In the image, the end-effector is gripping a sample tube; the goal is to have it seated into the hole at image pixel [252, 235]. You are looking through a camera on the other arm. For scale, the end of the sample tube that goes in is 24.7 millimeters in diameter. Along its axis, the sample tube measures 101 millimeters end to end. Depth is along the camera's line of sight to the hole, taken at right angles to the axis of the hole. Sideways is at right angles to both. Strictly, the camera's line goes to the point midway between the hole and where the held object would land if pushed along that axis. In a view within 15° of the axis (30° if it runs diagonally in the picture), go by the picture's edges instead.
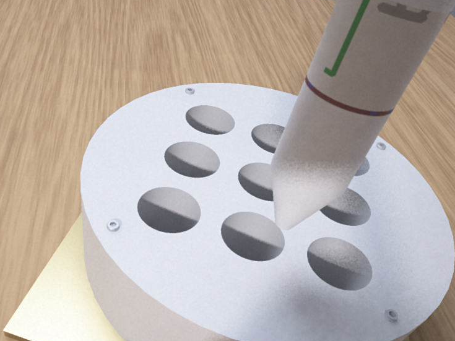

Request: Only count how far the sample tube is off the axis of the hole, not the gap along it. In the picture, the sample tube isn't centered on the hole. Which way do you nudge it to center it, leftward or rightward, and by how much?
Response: Leftward, 8.8 mm

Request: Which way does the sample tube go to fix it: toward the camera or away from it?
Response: Away from the camera, 11.4 mm.

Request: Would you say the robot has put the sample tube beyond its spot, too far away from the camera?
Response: No

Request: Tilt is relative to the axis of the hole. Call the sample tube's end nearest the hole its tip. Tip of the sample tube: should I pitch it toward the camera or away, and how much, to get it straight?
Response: Away, 5°
